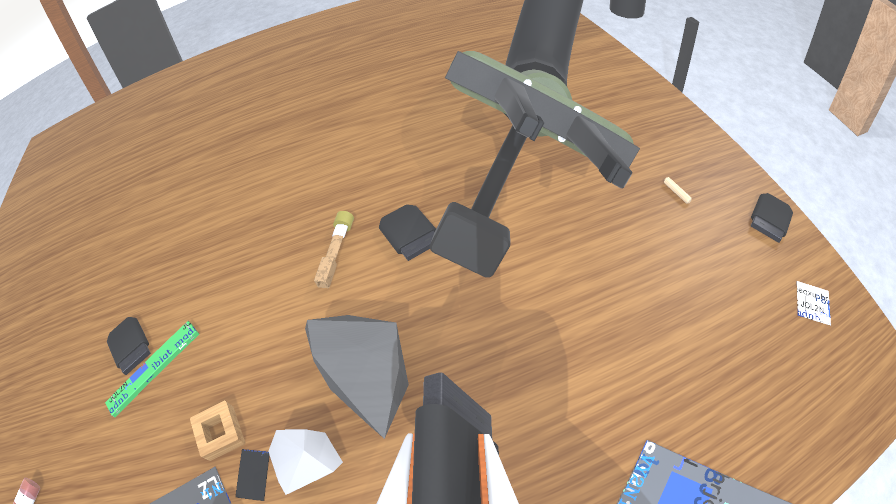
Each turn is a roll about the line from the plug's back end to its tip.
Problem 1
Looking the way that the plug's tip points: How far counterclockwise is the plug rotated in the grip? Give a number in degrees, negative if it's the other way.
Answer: 29.3
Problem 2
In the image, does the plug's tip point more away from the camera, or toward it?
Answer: Away
